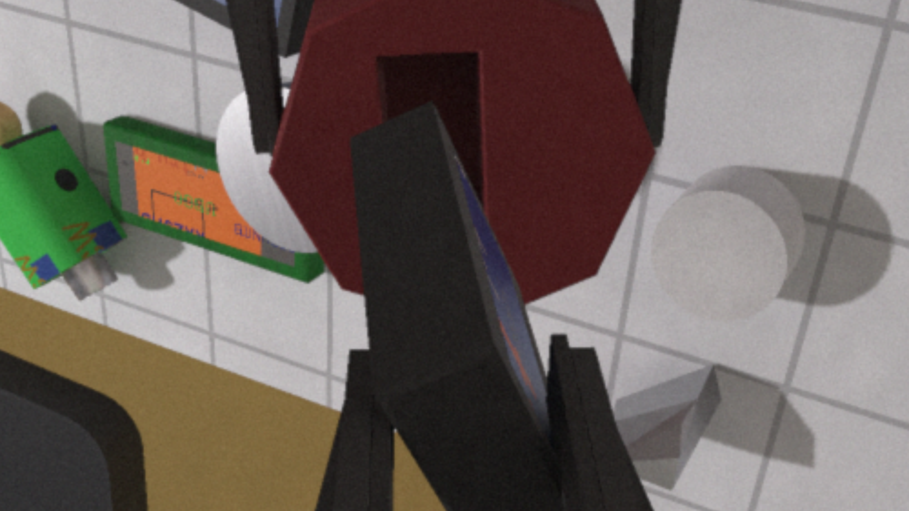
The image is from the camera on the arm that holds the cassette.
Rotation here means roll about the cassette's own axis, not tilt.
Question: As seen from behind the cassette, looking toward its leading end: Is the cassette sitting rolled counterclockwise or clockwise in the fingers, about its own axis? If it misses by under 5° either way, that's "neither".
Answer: Counterclockwise
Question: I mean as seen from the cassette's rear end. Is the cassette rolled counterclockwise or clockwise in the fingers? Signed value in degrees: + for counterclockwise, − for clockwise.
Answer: 23.8
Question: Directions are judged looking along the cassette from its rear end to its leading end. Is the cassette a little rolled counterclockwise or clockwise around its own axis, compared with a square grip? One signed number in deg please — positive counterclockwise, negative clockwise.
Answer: 23.8
